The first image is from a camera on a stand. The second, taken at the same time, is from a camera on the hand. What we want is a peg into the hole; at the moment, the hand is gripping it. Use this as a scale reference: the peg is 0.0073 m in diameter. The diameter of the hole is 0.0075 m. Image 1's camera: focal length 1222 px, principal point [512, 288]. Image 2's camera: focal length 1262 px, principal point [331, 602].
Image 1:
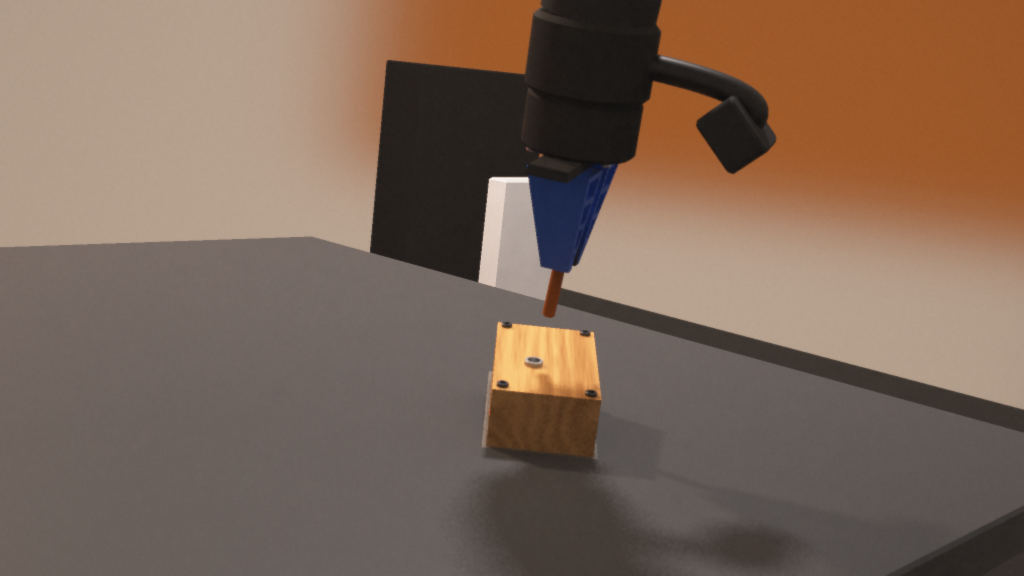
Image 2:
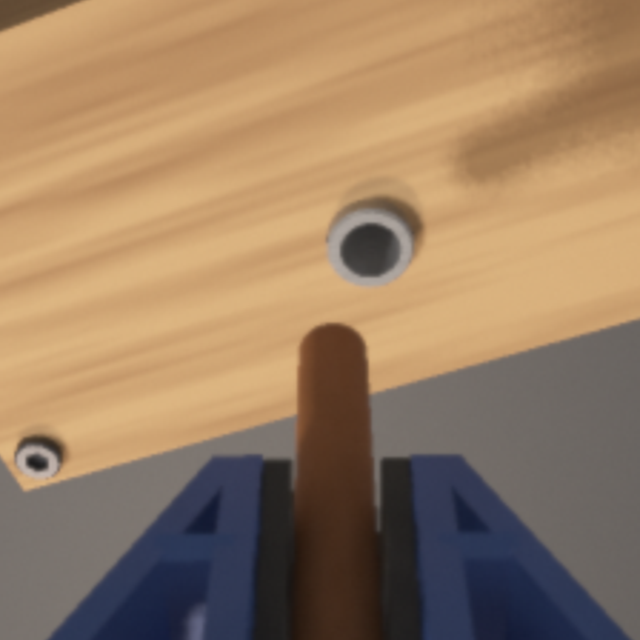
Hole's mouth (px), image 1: [534, 359]
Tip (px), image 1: [548, 315]
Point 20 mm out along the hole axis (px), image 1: [538, 327]
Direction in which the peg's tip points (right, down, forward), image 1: [-0.19, 0.91, 0.36]
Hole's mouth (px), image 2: [370, 250]
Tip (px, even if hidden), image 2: [332, 350]
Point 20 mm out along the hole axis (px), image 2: [374, 345]
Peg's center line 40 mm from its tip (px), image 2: [336, 597]
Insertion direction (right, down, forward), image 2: [0.00, -0.72, 0.69]
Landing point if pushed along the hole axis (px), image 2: [332, 222]
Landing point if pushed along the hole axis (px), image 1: [542, 358]
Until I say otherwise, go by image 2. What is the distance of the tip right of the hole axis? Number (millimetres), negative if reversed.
-4.5
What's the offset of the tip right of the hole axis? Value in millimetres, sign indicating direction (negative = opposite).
-4.5
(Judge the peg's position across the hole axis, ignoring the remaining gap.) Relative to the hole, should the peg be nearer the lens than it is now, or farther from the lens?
Farther
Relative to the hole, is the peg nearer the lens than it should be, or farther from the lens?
Nearer
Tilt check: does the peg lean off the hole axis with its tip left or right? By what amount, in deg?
Left, 1°
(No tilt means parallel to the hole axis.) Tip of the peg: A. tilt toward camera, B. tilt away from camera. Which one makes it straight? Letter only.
A
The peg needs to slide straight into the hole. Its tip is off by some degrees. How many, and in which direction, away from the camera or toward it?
5 degrees, away from the camera.
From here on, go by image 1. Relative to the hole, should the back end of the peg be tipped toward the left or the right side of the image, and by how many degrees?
Toward the left side, 5 degrees
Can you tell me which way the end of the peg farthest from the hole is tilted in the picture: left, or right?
Right
